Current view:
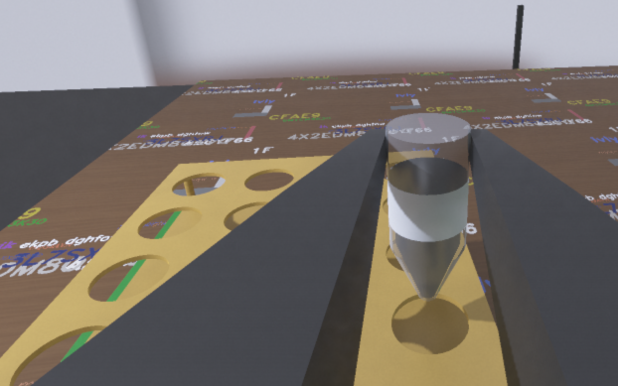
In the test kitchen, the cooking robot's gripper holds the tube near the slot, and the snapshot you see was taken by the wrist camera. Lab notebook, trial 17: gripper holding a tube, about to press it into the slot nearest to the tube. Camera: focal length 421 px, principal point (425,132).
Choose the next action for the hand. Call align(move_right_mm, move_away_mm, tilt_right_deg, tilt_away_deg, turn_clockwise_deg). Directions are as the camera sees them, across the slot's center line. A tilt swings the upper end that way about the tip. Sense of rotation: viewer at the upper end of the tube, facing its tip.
align(1.0, -1.0, 0, 0, 0)
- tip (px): (427,294)
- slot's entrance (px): (430,321)
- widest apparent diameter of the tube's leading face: 18 px
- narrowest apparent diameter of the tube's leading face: 13 px
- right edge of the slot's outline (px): (469,321)
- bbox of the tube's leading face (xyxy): [418, 288, 436, 301]
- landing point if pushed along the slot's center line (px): (427,318)
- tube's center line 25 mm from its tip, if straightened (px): (427,237)
